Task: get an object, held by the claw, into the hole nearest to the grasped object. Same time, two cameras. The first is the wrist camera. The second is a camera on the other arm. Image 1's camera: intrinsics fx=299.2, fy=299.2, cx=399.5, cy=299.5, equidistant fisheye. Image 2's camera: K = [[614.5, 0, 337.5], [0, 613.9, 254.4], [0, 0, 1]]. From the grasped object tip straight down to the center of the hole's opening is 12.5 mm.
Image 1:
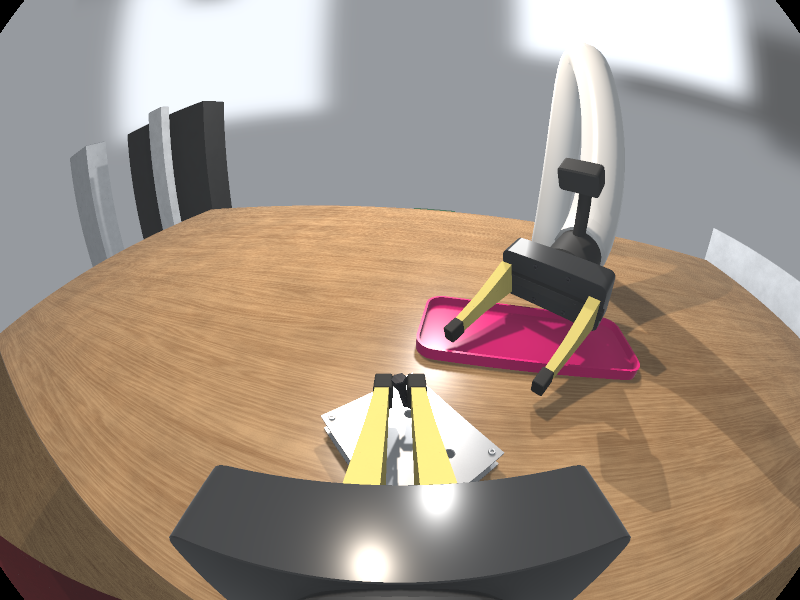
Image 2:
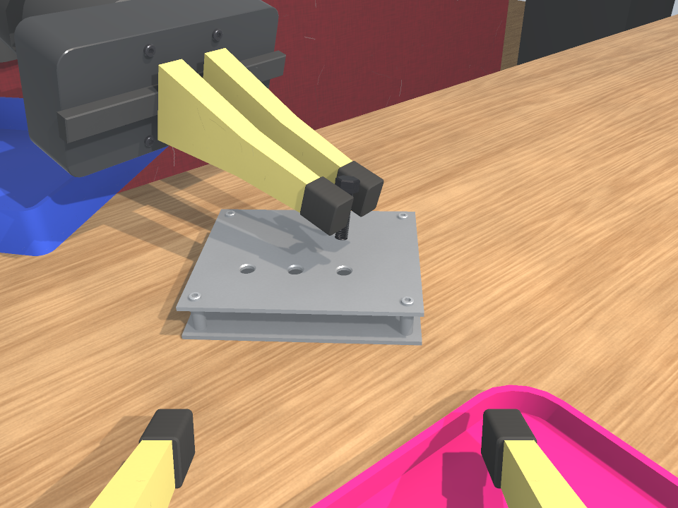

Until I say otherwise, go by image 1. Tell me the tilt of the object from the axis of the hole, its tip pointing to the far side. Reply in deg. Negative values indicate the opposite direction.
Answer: 2.5
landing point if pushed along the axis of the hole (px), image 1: [406, 417]

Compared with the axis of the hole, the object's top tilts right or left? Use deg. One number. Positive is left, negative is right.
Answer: 13.1

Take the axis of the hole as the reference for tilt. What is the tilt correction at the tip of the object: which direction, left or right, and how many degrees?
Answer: Left, 13.1°

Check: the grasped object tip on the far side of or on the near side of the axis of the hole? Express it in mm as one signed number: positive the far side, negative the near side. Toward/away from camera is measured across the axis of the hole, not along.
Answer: -3
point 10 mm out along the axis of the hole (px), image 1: [410, 403]
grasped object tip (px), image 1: [406, 404]
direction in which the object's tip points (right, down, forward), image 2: [-0.11, 0.93, 0.37]
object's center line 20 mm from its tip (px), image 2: [347, 186]
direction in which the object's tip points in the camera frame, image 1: [0.21, 0.84, 0.51]
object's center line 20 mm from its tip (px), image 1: [399, 382]
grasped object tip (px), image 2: [341, 238]
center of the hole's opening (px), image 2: [343, 270]
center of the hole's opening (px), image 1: [409, 413]
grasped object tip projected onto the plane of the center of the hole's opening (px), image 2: [341, 265]
